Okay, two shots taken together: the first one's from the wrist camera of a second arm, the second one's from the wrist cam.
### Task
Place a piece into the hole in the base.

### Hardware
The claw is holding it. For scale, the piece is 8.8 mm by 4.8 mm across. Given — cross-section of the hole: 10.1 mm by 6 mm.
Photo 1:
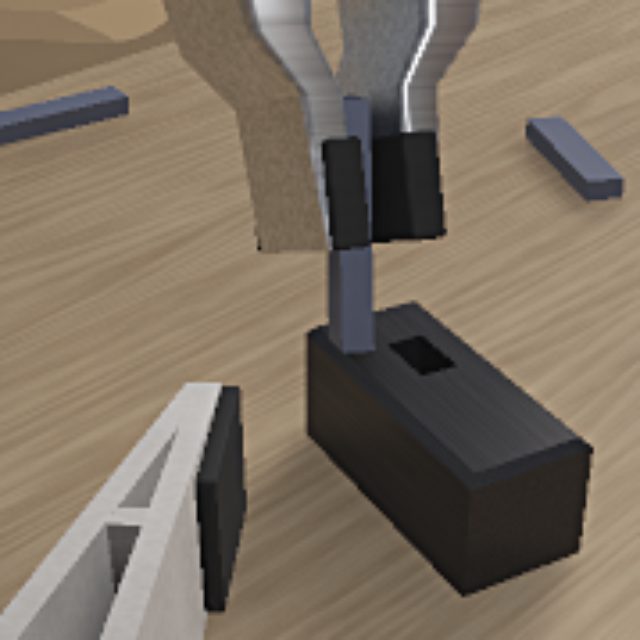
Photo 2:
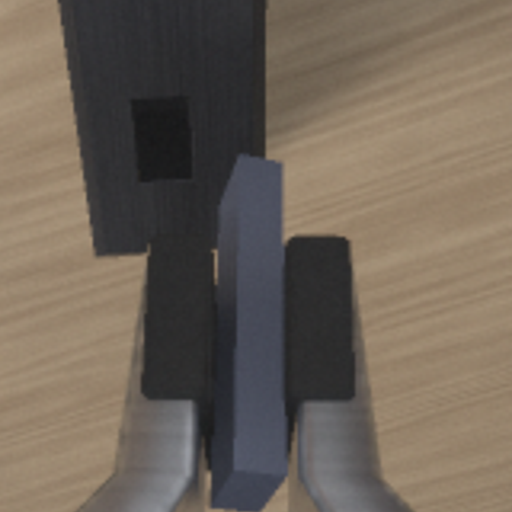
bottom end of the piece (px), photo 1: (351, 344)
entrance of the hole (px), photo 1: (421, 354)
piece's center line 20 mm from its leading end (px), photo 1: (348, 211)
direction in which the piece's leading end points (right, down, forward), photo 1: [0.01, 0.98, 0.19]
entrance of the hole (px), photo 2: (163, 141)
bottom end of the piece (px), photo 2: (250, 185)
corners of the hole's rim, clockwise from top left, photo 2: (131, 100), (189, 96), (194, 179), (139, 183)
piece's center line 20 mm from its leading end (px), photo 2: (248, 337)
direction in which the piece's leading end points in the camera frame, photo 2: [0.02, -0.85, 0.53]
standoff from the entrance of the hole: 1.5 mm
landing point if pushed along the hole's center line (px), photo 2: (248, 177)
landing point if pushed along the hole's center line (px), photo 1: (351, 353)
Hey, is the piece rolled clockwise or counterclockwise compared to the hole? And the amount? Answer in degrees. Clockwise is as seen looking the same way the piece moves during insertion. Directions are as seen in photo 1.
clockwise, 15°
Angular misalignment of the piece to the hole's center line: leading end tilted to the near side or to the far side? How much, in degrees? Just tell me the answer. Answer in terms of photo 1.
near side, 16°
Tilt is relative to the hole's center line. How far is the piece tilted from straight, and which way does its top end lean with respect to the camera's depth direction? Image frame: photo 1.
16 degrees, top end away from the camera
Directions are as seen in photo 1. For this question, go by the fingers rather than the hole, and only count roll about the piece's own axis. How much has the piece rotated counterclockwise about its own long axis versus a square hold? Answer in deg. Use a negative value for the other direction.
-15
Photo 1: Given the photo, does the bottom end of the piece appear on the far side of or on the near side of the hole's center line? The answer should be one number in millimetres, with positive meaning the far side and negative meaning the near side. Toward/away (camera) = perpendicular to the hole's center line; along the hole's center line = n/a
-0.3
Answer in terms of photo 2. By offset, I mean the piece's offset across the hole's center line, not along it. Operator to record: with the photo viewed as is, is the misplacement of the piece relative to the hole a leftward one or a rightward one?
Rightward
